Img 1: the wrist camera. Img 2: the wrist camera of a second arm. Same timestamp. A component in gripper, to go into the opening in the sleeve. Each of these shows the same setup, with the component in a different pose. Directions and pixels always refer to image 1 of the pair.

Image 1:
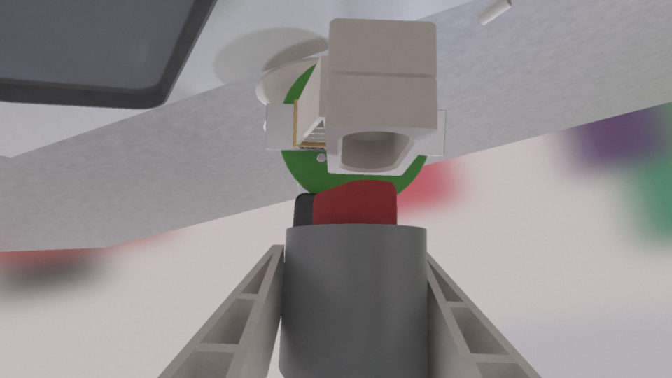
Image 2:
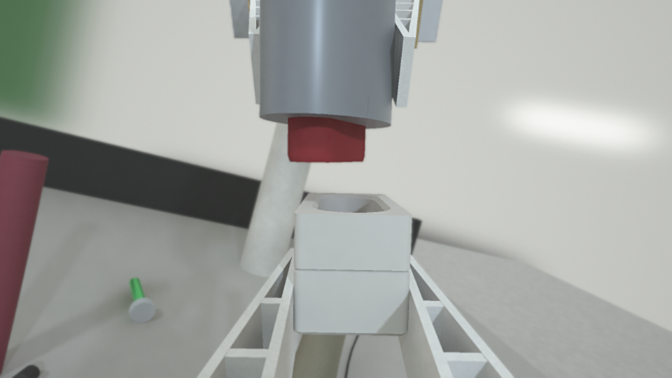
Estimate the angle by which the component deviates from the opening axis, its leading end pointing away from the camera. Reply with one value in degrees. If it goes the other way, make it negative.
-1
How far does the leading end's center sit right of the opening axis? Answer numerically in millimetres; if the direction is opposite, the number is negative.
-4.8
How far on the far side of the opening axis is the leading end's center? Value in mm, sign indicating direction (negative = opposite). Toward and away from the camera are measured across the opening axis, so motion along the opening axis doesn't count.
-3.1
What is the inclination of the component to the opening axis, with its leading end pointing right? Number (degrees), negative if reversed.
0
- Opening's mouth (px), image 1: (371, 155)
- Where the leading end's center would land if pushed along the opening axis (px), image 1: (352, 152)

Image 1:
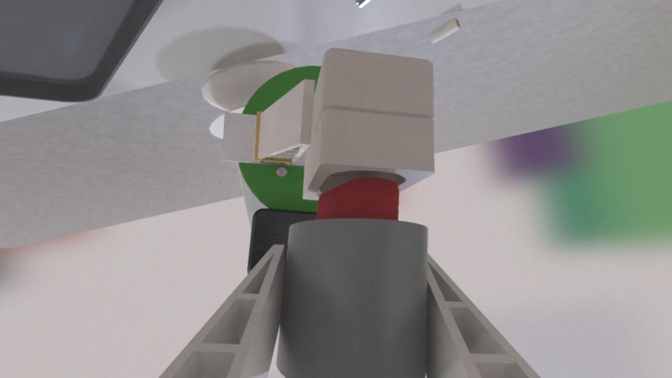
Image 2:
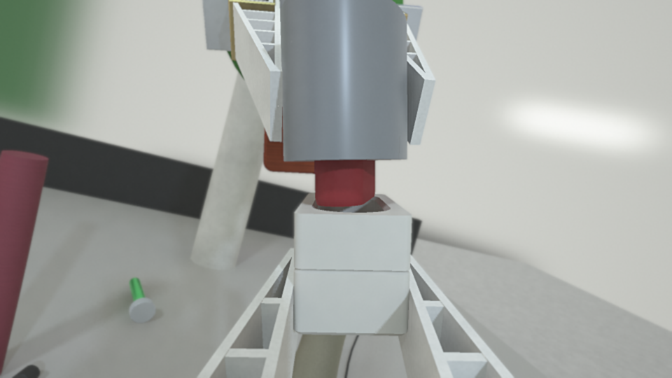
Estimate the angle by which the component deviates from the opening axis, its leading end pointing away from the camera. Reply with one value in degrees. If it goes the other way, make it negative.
1
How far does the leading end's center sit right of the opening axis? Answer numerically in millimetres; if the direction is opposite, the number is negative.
-0.3
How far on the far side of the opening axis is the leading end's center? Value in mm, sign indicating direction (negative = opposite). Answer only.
0.2
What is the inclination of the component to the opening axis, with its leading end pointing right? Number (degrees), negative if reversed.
2
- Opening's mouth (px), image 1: (355, 188)
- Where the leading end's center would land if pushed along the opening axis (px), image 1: (354, 188)

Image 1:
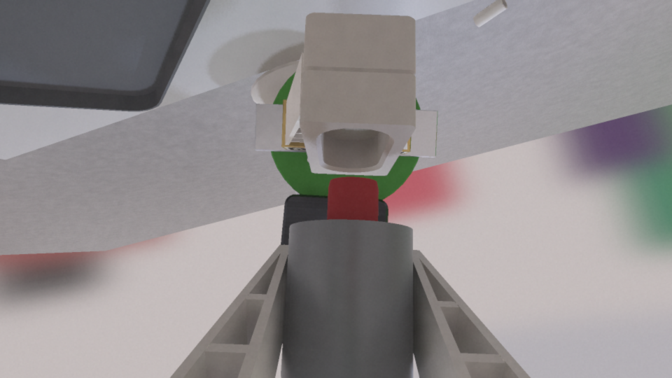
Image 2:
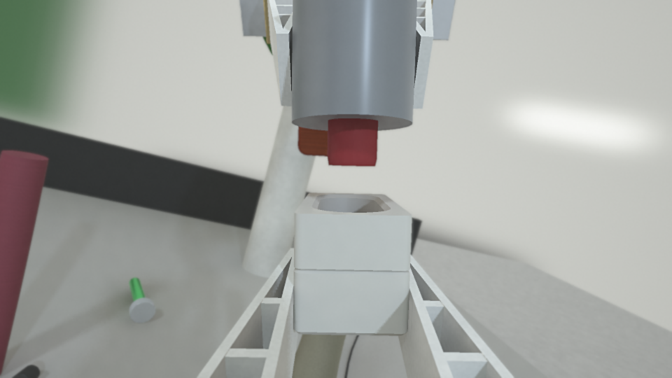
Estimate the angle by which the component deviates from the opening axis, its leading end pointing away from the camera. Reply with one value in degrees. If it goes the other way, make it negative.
0
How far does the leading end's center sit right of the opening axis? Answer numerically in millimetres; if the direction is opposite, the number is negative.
0.0
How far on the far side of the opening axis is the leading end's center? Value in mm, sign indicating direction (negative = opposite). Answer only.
0.0
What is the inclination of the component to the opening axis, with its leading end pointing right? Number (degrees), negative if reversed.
0
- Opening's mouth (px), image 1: (352, 154)
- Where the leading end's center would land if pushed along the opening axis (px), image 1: (352, 154)

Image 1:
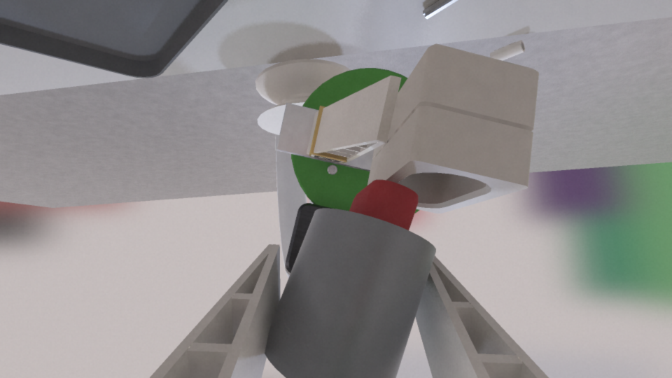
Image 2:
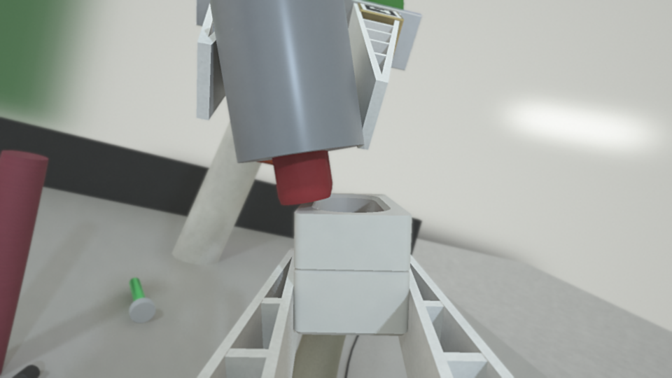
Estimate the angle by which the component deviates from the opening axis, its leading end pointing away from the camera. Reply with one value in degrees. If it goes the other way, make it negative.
2
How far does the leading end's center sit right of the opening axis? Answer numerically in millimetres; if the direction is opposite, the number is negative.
-10.4
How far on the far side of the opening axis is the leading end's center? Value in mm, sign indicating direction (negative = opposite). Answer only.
2.1
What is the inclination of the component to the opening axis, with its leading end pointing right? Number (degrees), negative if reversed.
9
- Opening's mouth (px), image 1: (428, 193)
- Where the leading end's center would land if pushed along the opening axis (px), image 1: (385, 188)
